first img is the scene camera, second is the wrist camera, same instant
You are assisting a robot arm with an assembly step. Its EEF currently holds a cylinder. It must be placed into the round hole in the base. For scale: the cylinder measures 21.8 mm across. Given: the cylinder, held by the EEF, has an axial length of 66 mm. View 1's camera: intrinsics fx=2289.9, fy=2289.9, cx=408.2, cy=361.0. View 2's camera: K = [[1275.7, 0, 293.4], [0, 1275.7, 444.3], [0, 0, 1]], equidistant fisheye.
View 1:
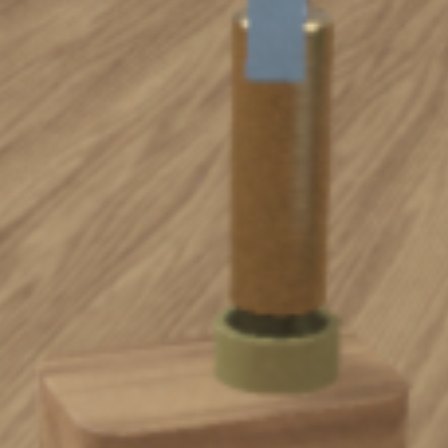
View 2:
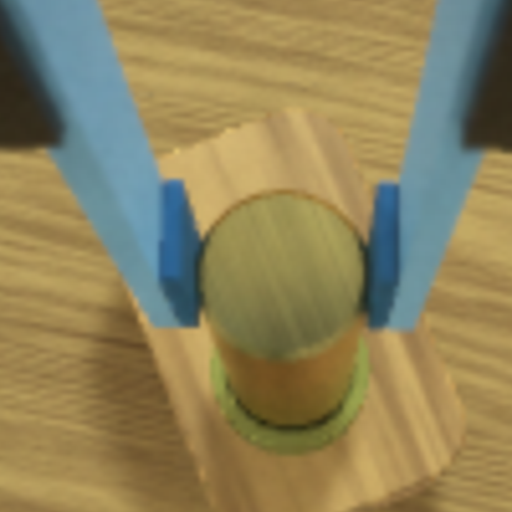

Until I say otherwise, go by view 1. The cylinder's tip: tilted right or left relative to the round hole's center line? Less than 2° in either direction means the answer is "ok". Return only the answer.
ok
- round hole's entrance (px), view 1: (277,320)
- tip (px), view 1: (277,302)
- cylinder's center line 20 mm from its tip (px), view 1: (279,217)
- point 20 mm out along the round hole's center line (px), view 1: (278,235)
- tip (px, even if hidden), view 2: (290,364)
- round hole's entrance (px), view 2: (290,368)
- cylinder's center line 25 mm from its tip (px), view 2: (287,336)
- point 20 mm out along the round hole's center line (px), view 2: (288,347)
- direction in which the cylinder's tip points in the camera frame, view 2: [0.01, 0.11, 0.99]
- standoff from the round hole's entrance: 4.1 mm
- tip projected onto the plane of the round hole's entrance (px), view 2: (290,368)
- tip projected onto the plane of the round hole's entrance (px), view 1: (277,319)
